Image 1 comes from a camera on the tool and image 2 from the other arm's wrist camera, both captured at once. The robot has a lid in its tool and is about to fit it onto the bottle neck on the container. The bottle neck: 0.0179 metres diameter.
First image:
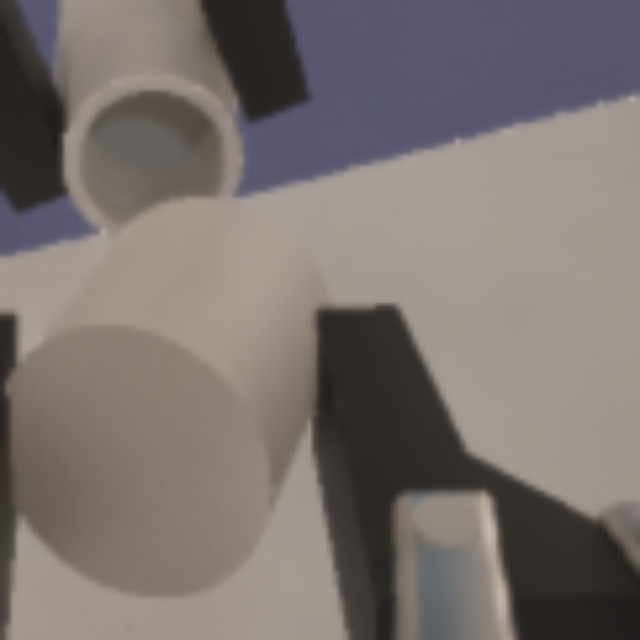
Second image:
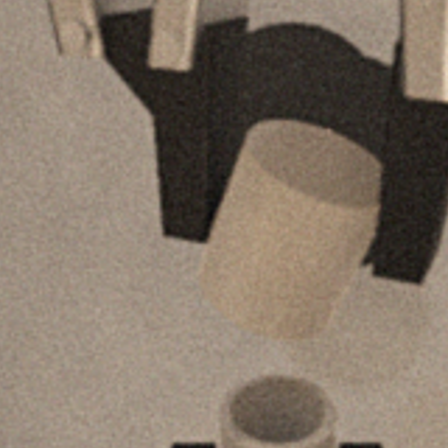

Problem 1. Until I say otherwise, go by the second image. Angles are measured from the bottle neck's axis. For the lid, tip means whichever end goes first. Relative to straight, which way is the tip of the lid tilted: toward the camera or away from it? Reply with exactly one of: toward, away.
away

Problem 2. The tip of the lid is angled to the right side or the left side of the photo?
It is angled to the left side.

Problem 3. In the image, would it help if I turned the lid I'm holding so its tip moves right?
Yes

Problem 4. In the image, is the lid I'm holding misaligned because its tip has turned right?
No

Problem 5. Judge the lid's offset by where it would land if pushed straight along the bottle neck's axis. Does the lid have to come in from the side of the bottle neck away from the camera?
Yes

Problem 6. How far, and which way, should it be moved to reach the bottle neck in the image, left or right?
2 mm right
